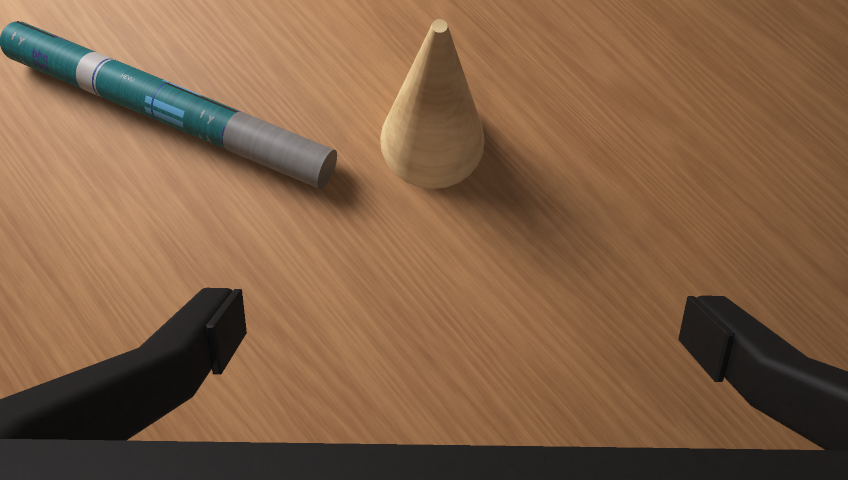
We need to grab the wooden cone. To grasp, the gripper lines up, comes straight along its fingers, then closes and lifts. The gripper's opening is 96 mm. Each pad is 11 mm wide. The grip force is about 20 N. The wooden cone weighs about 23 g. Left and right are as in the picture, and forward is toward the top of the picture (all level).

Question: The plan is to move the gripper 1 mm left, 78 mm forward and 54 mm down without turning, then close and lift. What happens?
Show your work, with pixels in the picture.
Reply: Open fingertips: (308, 109) and (578, 114)
Their height above the table: 28 mm
Way in: clear.
The fingers overlap it by 19 mm from their tips.
Width at the pads: 26 mm
Once gripped, the pads press on it about 20° from head-on.
Weight: about 23 g
Center of mass: (434, 116)
The pads can hold that.
Answer: It's held firmly, and lifts cleanly.

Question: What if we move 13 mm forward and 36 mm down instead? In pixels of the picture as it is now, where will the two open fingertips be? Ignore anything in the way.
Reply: (287, 282) and (616, 288)

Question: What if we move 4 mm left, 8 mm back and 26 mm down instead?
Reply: (257, 352) and (621, 358)
